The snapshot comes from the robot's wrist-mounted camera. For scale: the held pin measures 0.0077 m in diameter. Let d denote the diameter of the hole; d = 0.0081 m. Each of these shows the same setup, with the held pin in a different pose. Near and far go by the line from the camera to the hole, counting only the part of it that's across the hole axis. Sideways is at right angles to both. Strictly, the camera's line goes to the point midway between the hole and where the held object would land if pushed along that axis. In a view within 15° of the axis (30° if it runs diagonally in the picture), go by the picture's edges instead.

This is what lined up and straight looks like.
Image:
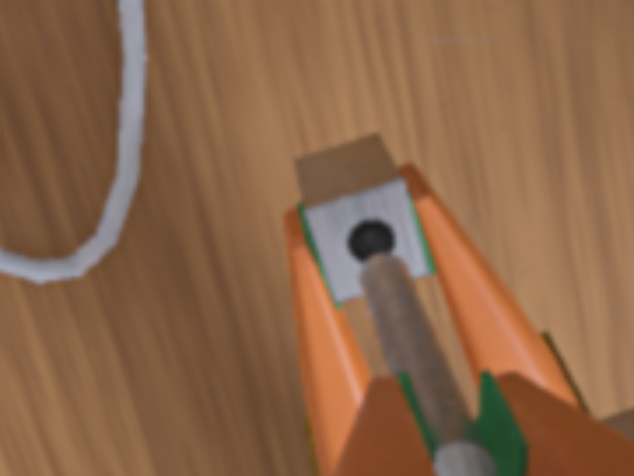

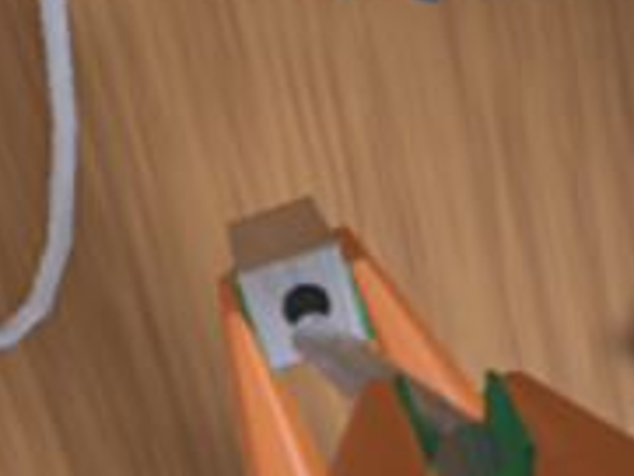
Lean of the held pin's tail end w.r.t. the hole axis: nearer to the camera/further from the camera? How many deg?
Nearer, 5 deg
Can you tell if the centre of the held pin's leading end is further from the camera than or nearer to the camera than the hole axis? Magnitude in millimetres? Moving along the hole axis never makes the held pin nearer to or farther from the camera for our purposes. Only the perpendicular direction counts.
Further, 1.6 mm
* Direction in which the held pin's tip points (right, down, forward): [-0.21, -0.20, 0.96]

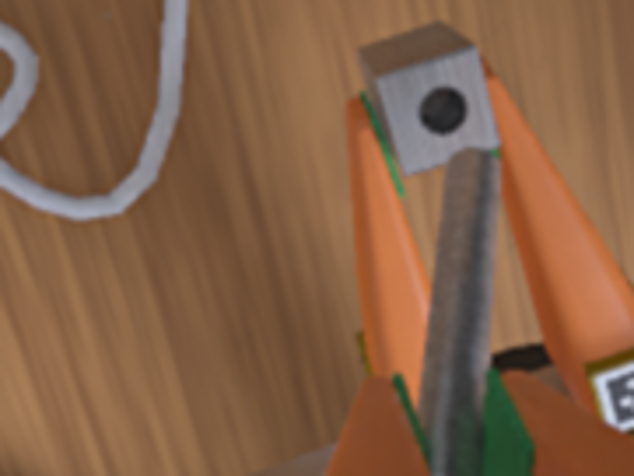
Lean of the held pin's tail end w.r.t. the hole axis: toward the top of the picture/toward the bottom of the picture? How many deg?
Down, 23 deg
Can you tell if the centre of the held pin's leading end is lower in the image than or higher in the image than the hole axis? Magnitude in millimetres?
Lower, 2.6 mm
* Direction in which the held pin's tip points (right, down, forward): [0.20, -0.70, 0.69]

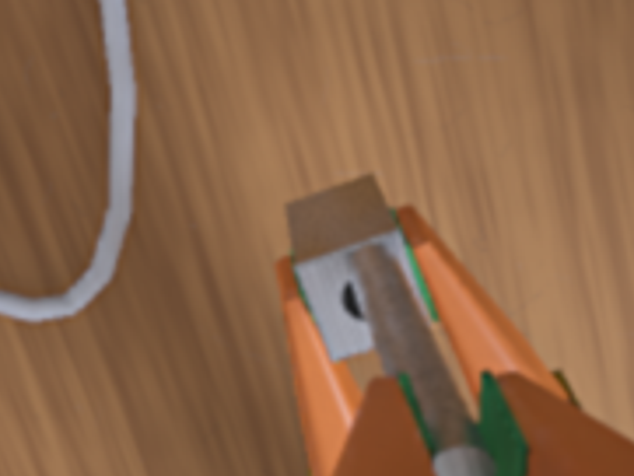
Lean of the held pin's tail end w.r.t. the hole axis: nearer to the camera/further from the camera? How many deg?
Further, 3 deg
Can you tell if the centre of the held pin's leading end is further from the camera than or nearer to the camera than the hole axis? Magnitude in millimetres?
Nearer, 5.1 mm
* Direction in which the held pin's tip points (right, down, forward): [-0.05, -0.43, 0.90]

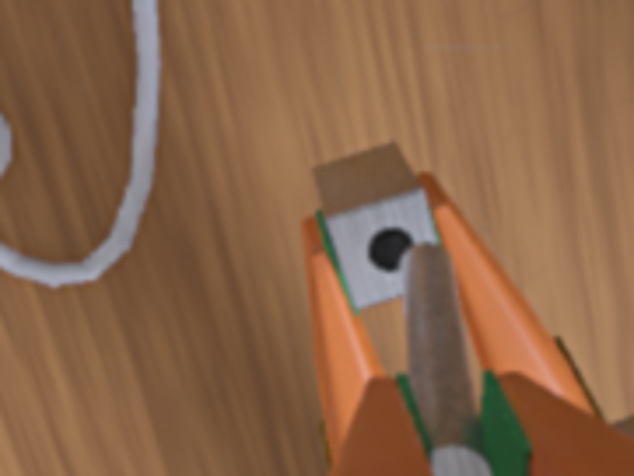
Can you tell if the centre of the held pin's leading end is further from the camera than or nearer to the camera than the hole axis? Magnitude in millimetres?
Nearer, 2.7 mm
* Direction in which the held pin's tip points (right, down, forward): [0.10, -0.43, 0.90]

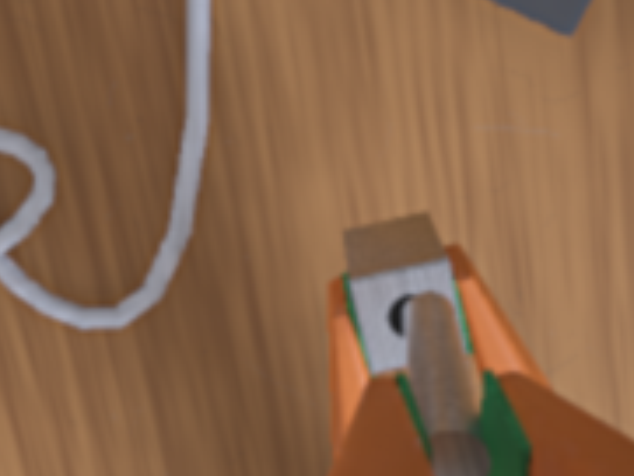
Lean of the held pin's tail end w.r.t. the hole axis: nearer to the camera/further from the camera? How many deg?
Nearer, 5 deg
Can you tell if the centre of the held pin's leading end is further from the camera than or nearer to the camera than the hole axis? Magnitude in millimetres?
Nearer, 5.1 mm
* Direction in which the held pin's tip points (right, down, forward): [0.12, -0.27, 0.95]

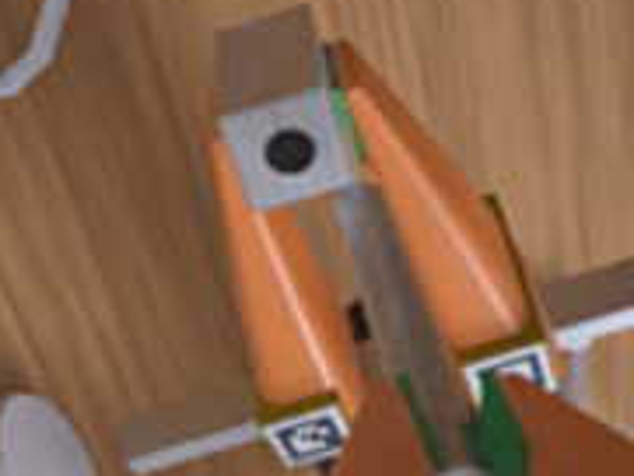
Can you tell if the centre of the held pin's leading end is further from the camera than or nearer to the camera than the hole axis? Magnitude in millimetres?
Further, 4.9 mm
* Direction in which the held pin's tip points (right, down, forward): [-0.09, -0.61, 0.79]

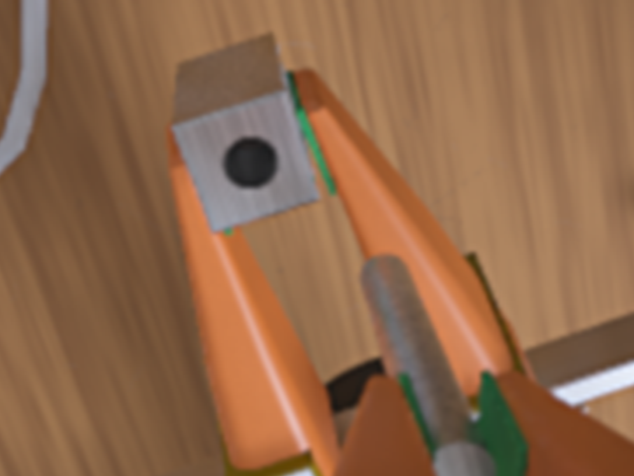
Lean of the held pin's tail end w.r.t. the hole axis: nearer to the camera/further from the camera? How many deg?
Nearer, 6 deg
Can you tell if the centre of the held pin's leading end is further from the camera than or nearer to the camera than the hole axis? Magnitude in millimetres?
Further, 22.2 mm
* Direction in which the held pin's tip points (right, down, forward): [-0.01, -0.39, 0.92]
